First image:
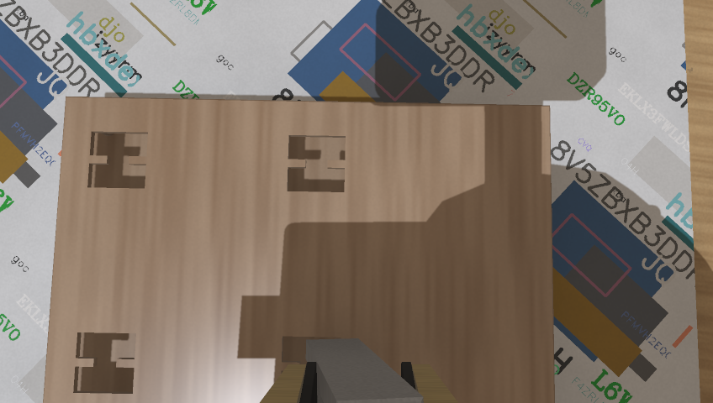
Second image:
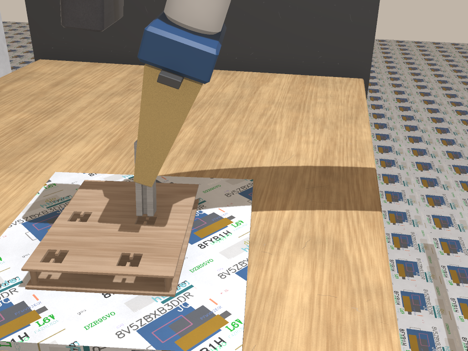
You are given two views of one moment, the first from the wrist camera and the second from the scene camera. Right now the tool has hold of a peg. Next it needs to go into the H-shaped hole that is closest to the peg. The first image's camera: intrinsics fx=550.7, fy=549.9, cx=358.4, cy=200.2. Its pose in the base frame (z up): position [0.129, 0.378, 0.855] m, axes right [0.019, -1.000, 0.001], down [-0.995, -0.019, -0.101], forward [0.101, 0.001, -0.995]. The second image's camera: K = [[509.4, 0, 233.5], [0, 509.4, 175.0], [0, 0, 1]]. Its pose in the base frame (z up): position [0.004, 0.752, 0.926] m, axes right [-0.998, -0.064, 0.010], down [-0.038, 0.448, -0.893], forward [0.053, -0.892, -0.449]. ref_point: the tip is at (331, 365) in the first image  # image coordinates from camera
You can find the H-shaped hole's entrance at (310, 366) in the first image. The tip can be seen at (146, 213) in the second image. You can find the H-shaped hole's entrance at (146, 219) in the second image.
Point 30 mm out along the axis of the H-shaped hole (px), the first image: (299, 393)
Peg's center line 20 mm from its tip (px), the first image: (342, 382)
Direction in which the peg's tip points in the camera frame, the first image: [-0.17, 0.09, 0.98]
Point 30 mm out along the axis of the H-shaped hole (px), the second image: (143, 188)
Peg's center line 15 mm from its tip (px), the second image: (146, 196)
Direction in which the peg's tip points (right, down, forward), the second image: [-0.02, 0.96, 0.29]
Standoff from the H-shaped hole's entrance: 2 mm
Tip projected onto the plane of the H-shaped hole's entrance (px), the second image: (146, 215)
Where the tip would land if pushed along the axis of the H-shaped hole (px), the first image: (332, 363)
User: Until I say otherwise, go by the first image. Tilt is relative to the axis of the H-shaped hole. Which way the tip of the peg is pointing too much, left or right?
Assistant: It points too much to the left.
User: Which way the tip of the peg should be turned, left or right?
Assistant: It should be turned to the right.
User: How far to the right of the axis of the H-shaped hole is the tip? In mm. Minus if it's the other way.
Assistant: +6
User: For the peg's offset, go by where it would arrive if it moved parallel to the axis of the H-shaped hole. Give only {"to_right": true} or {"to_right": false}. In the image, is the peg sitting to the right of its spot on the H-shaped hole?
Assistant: {"to_right": true}
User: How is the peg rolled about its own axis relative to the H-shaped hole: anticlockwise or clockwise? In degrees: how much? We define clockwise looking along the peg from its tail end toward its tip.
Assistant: 1° anticlockwise
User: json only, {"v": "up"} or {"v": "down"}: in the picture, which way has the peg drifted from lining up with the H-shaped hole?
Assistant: {"v": "up"}
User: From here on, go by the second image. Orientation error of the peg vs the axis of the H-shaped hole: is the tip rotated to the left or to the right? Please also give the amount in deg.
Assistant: 3° left
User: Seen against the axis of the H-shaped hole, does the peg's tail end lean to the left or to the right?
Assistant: Right
